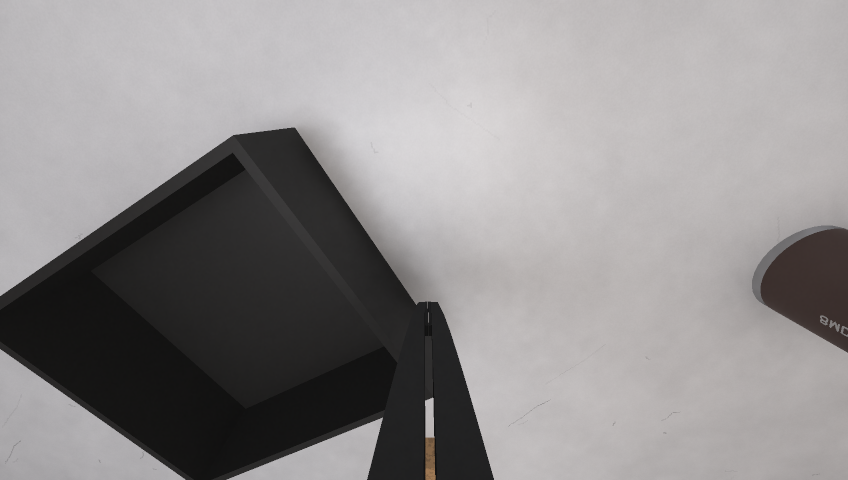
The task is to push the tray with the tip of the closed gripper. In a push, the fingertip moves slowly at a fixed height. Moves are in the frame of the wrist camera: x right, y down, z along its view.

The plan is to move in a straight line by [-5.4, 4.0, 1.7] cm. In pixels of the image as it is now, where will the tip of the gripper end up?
[320, 378]

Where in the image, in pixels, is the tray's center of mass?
[251, 316]

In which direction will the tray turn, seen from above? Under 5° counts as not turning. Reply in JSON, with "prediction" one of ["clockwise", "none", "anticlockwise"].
{"prediction": "clockwise"}
